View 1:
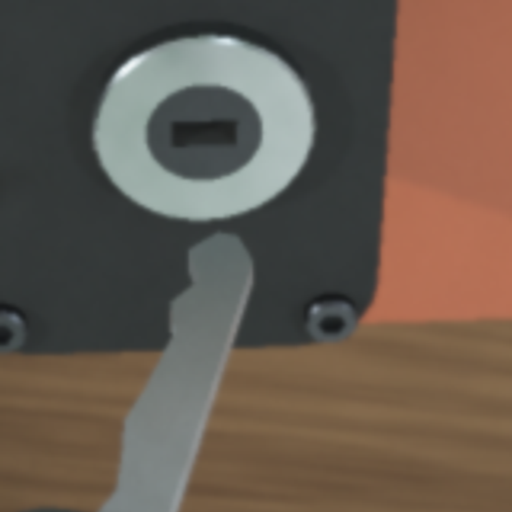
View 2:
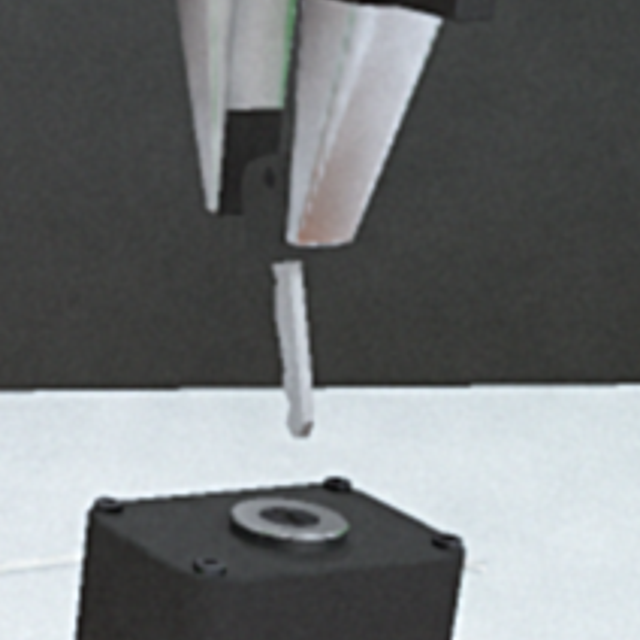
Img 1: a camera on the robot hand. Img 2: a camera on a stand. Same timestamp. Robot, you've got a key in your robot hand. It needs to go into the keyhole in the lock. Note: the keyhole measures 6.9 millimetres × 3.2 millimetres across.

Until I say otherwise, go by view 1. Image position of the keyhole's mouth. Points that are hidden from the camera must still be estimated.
[204, 133]
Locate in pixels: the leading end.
[227, 244]
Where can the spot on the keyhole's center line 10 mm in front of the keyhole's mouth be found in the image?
[209, 194]
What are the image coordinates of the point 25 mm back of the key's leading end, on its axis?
[154, 449]
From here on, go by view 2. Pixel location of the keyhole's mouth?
[289, 517]
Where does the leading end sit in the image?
[301, 438]
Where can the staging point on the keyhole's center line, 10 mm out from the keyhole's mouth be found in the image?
[295, 468]
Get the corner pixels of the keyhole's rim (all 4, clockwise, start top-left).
[273, 512], [286, 511], [306, 521], [292, 523]
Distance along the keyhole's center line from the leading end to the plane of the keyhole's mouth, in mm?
16.6 mm
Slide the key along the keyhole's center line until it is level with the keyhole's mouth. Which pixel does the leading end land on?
[290, 519]
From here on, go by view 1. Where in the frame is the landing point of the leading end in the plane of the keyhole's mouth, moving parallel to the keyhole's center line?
[217, 138]
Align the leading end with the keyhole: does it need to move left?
yes
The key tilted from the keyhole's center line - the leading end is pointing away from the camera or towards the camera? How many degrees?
towards, 1.1°
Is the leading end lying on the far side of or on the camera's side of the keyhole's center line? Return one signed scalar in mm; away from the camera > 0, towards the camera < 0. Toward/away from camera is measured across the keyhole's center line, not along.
0.8
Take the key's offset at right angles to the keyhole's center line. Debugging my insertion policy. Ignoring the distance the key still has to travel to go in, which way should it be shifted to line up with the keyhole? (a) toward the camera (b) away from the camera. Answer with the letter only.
a
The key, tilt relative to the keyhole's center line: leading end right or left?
right
